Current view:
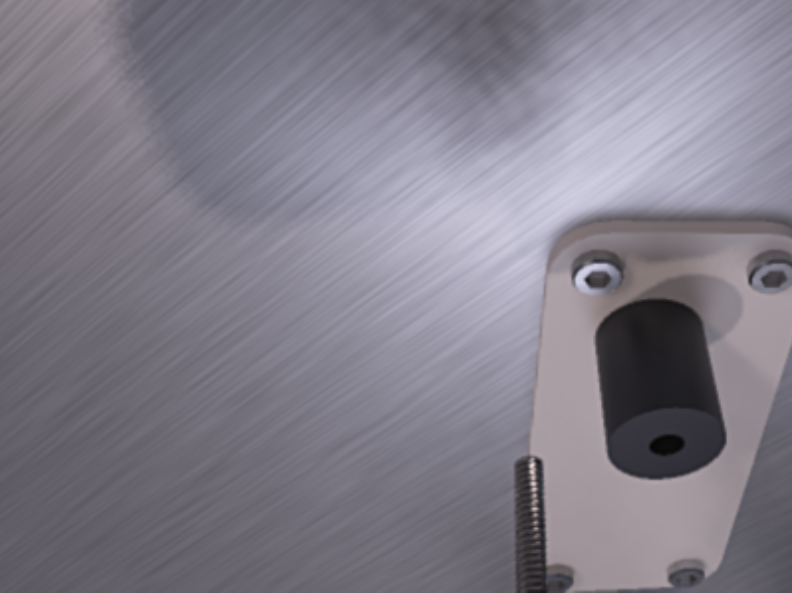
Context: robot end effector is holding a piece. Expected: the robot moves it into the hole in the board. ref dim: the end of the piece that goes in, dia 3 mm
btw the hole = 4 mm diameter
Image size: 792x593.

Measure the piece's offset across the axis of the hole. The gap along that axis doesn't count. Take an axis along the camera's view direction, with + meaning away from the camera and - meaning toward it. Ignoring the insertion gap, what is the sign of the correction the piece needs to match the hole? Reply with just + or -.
+
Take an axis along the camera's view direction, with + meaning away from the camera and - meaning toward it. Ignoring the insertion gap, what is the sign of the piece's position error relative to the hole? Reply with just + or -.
-
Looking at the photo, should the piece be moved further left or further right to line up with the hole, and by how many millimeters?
Further right, 14.5 mm
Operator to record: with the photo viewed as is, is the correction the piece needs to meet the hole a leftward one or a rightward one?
Rightward
